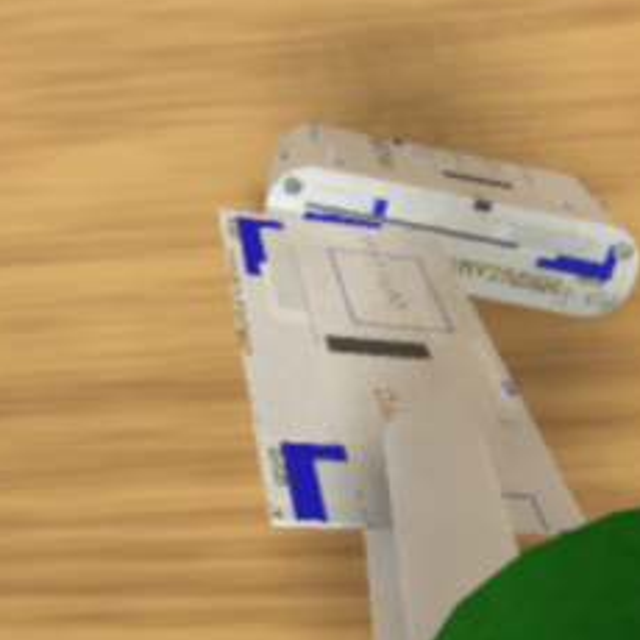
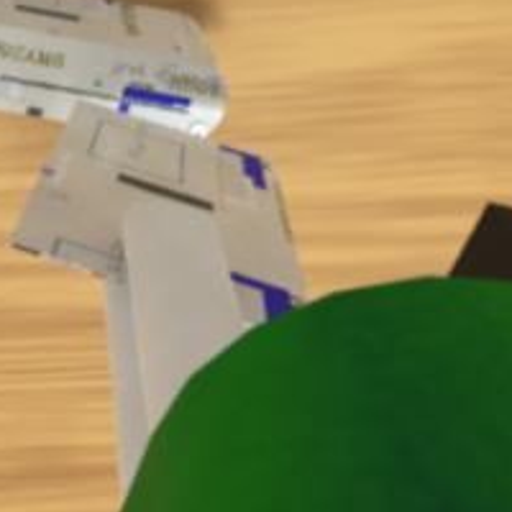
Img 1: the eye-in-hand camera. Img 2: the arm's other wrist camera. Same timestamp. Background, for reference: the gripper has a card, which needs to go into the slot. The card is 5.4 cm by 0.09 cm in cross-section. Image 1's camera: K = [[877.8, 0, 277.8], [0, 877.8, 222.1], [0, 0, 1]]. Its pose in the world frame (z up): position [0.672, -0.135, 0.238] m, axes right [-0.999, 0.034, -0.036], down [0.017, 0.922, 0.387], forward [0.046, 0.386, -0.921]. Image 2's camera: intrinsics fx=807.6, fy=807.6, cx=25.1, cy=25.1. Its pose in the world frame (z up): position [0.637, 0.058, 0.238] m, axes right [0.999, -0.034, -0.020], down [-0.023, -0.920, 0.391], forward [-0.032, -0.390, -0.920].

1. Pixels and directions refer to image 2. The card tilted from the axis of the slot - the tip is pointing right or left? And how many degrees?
right, 8 degrees
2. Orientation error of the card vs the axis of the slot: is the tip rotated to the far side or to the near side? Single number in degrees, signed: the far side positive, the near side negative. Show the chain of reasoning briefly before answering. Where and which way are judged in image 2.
Tip at [173, 129]
30 mm back along its center line: [169, 170]
If it were straight, that would be at [192, 193]
The difference has a component of 24.2 px to the near side
At about 3.57 px/mm, that's 24.2 / 3.57 = 6.8 mm
Its back end leans asin(6.8 / 30) = 13° that way, so its tip points to the far side
Answer: 13
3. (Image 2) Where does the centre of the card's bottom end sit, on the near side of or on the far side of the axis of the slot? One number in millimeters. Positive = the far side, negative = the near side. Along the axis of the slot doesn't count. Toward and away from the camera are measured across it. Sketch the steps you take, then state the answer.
Image 2: tip at [173, 129], slot at [94, 95]
Image 1: tip at [330, 224], slot at [412, 225]
Let g be the gap along the axis, d the offset away from image 2's camera, and s the offset to the right in image 2
s ≈ 19.0 mm
In image 2 it looks 11.6 mm out along the axis: 0.47 g + 0.88 d - 0.08 s = 11.6
In image 1 it looks -5.3 mm out along the axis: 0.4 g - 0.91 d - 0.06 s = -5.3
Solving: g = 10.6 mm, d = 9.2 mm
Answer: 9.2
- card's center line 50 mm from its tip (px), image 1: [382, 369]
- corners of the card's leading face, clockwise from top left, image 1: [224, 209], [430, 234], [429, 237], [223, 212]
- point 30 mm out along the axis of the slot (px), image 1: [426, 279]
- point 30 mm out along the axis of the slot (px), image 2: [102, 152]
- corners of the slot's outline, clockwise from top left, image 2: [2, 75], [187, 109], [185, 114], [1, 80]
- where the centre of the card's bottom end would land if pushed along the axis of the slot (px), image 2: [167, 110]
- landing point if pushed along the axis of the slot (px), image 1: [329, 207]
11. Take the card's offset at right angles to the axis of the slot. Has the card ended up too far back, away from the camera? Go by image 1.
No
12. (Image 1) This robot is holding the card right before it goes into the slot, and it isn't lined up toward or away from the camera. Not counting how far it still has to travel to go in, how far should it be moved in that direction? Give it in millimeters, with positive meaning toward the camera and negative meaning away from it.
-8.3 mm
